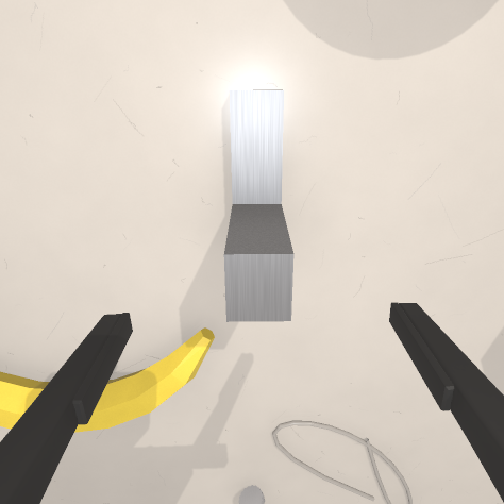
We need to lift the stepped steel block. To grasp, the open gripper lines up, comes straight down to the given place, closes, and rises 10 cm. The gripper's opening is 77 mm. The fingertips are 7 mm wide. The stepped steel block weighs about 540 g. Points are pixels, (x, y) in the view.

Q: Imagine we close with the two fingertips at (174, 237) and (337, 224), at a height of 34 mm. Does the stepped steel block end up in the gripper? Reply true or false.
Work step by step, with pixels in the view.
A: Way in: clear.
The fingers overlap it by 36 mm from their tips.
Width at the pads: 25 mm
Once gripped, the pads press on it head-on.
Weight: about 540 g
Center of mass: (257, 226), 0 mm horizontally from the middle of where it's gripped
The pads can hold that.
Answer: true
